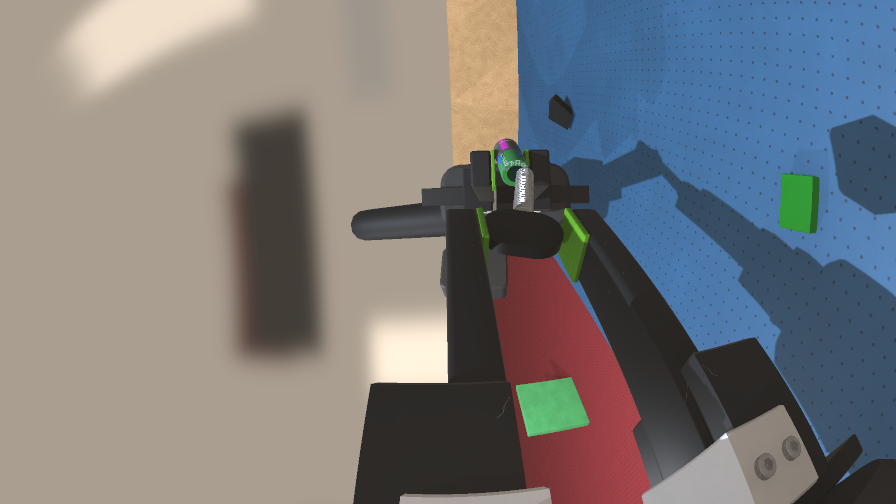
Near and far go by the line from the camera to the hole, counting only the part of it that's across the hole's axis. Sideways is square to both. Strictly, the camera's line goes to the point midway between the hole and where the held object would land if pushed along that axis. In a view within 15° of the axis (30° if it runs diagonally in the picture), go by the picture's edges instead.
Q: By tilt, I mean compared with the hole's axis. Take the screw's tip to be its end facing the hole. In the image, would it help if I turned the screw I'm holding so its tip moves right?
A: No

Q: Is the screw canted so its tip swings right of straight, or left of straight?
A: Right

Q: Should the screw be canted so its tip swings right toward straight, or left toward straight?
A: Left

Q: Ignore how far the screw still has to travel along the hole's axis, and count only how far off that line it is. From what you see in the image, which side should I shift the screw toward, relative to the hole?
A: The left

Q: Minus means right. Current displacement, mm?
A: -3.4 mm
